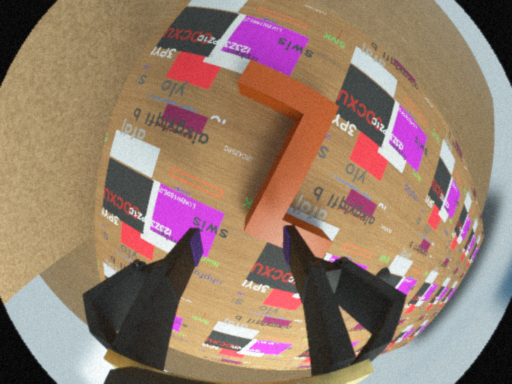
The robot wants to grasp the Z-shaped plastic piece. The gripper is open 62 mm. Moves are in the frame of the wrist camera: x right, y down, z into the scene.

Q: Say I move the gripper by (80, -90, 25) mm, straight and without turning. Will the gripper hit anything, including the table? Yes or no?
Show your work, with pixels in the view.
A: Path of the gripper's tip: (241, 240) to (327, 136)
Height above the table: 69 mm to 27 mm
After 100 mm, a finger hits the Z-shaped plastic piece at (282, 162).
Answer: Yes
